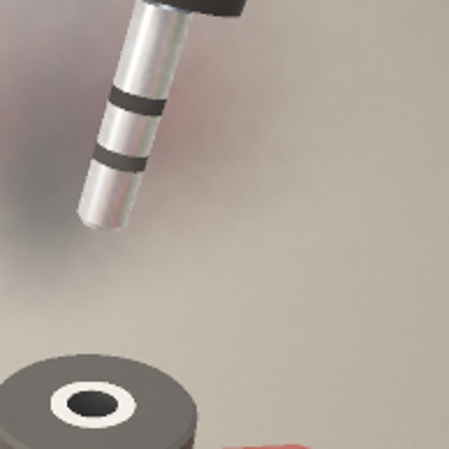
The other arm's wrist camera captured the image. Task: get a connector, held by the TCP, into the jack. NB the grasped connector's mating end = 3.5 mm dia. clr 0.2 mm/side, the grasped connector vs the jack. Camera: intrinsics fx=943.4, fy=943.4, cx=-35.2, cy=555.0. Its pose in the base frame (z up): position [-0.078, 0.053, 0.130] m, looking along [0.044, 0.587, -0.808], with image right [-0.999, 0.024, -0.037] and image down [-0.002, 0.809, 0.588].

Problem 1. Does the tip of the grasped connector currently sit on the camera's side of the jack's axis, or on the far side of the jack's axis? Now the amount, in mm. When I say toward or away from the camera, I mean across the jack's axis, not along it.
far side, 2.3 mm

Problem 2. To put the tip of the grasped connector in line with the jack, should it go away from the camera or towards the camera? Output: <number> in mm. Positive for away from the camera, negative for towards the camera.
-2.3

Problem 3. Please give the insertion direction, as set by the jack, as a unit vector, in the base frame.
[0.00, 1.00, -0.10]

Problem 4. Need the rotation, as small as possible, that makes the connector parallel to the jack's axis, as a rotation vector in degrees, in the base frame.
[-3, 1, 13]

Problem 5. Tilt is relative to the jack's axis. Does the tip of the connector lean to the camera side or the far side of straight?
It leans to the camera side, by 4°.

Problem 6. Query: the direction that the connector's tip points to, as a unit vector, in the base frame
[0.23, 0.97, -0.05]

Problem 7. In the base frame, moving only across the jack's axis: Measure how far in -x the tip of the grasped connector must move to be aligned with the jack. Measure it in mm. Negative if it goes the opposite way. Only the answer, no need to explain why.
0.1

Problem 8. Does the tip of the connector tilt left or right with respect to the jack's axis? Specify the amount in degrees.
left, 13°

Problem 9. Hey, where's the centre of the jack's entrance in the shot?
(92, 404)

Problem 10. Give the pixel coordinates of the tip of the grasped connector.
(100, 225)

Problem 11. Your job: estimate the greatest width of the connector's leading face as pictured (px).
35 px

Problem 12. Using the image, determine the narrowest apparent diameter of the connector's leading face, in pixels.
12 px

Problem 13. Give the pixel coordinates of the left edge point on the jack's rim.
(66, 402)

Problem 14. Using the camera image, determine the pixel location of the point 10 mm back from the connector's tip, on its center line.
(146, 67)

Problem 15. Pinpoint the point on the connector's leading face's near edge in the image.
(99, 231)

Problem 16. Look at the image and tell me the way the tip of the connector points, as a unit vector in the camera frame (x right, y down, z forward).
[-0.20, 0.76, 0.62]

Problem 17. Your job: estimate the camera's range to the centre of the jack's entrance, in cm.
7.3 cm

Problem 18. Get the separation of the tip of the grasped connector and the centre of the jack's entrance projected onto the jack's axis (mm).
12.9 mm

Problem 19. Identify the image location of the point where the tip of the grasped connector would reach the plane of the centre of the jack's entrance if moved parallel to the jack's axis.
(89, 387)

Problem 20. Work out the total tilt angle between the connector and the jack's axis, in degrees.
13°
